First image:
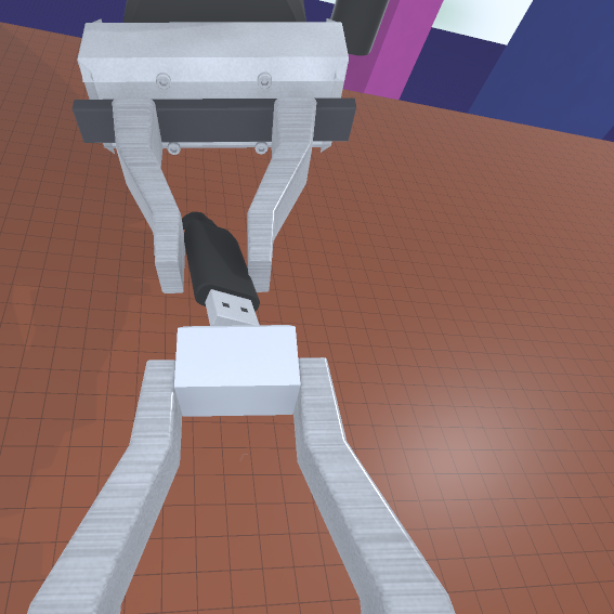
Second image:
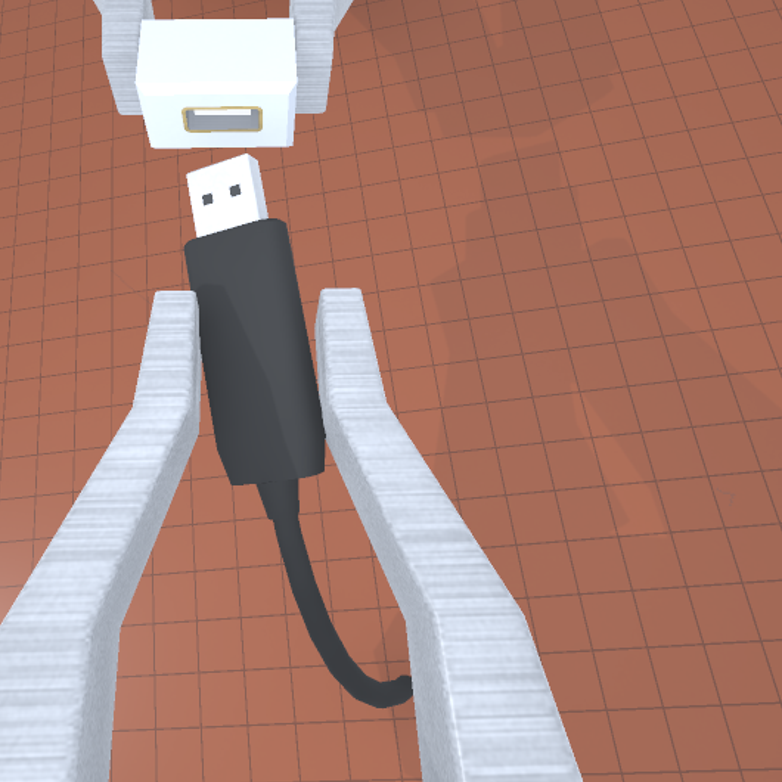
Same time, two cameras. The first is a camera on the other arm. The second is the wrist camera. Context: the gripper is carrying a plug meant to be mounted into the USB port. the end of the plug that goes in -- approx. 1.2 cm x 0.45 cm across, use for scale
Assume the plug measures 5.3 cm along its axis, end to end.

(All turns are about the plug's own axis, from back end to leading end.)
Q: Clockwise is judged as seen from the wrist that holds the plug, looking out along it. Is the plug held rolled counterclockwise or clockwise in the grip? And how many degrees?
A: Counterclockwise, 24°

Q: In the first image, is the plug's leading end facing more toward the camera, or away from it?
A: Toward
